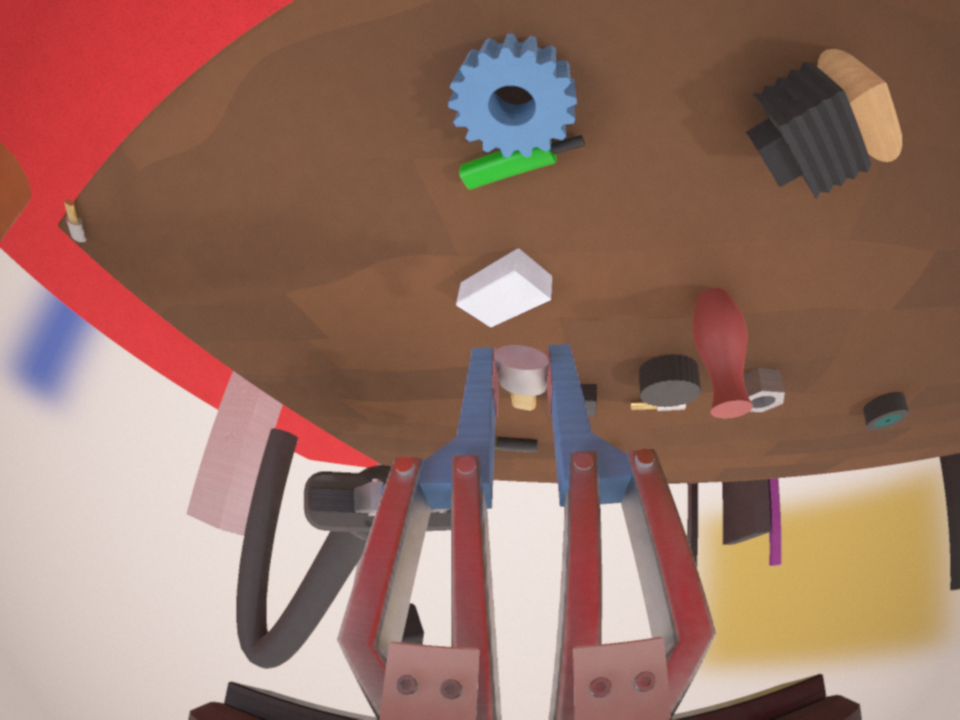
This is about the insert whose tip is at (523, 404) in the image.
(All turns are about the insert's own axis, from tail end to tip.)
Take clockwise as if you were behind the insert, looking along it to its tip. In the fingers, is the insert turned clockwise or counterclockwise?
Clockwise
